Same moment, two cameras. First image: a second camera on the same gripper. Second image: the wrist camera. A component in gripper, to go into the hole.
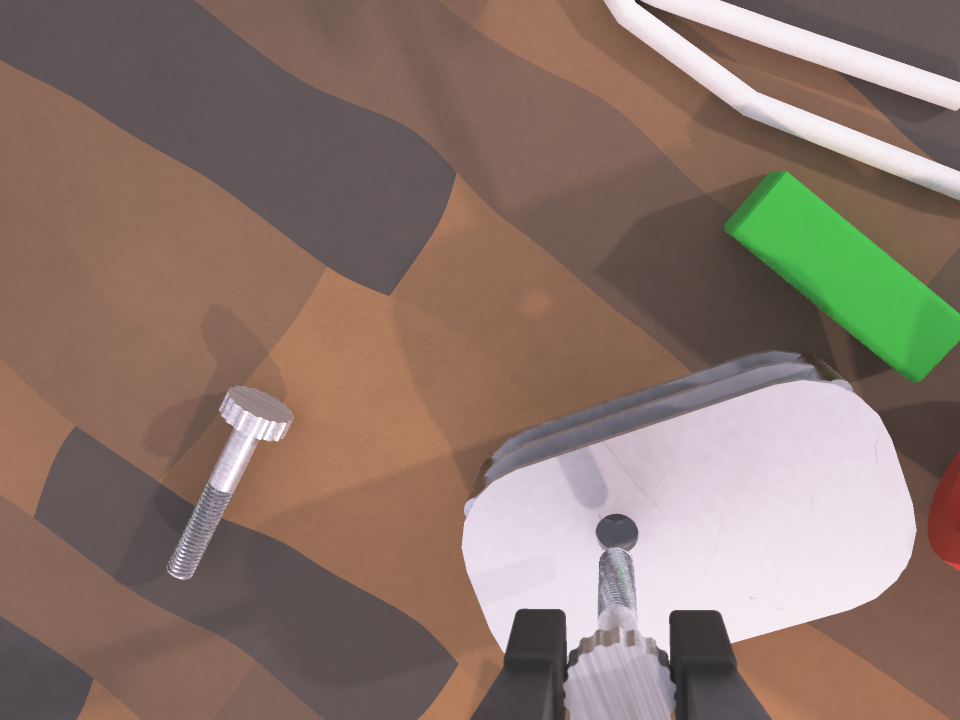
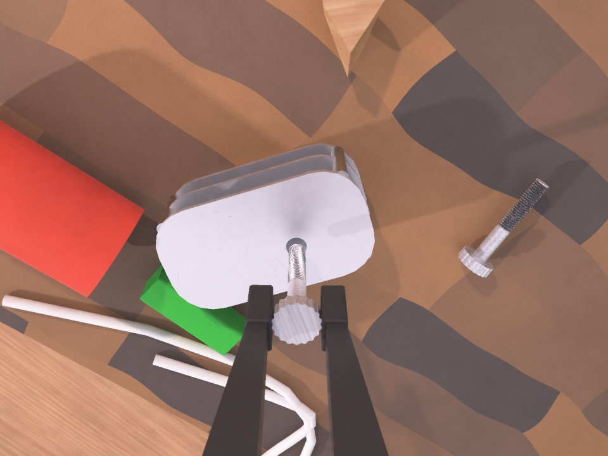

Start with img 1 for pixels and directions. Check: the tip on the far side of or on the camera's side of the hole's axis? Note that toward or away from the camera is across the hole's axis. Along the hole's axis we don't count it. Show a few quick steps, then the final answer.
Img 1: tip at (616,563), hole at (616,534)
Img 2: tip at (297,251), hole at (296,247)
Let g be the gap along the axis, d the offset away from img 1's camera, and s the offset to the right in img 1
s ≈ -0.3 mm
In img 1 it looks 4.8 mm out along the axis: 0.36 g + 0.93 d = 4.8
In img 2 it looks 1.4 mm out along the axis: 0.48 g - 0.88 d + 0.01 s = 1.4
Solving: g = 7.2 mm, d = 2.4 mm
Final answer: Far side
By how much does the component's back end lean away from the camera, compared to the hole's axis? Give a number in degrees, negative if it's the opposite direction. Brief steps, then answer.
If it were straight, the component would be seen about 23° from end-on
It's seen about 23° from end-on
Its back end leans 23 - 23 = 0°
Final answer: 0
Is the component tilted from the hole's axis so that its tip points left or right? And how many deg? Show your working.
Tip at (616,563)
30 mm back along its center line: (618,648)
If it were straight, that would be at (618,648)
The difference has a component of 0.6 px left
At about 7.29 px/mm, that's 0.6 / 7.29 = 0.1 mm
Its back end leans asin(0.1 / 30) = 0° that way
Final answer: 0°
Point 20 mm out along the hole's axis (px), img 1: (618,581)
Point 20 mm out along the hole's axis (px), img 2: (296,276)
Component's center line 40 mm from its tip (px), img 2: (296,319)
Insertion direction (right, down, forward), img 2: [-0.01, -0.46, 0.89]
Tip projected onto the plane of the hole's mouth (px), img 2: (297,241)
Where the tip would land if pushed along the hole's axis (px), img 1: (615,546)
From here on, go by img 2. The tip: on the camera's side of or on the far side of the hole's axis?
Camera's side
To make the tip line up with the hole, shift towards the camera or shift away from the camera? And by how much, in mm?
Away, 2.4 mm
